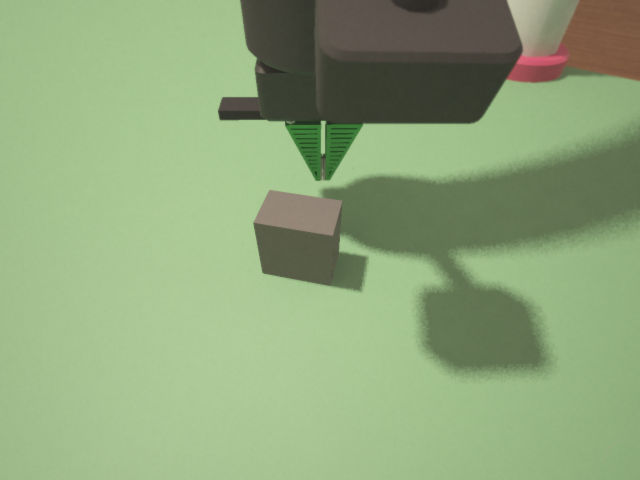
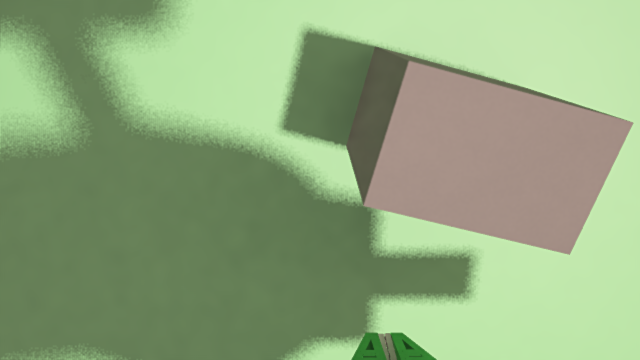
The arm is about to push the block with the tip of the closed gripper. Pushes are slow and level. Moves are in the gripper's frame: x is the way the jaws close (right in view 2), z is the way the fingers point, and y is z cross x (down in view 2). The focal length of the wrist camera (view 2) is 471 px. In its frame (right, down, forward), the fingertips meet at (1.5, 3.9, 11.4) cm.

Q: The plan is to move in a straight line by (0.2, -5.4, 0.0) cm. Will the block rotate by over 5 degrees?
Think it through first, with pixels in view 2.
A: The push goes from (383, 340) to (407, 119).
In view 2, it goes mostly up.
The center of mass is at (459, 136).
The push's line passes left of the center of mass.
Pushing up, left of the center of mass, turns it clockwise.
Answer: Yes.

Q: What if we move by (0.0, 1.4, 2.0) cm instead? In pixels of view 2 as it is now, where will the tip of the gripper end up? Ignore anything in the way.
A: (370, 337)
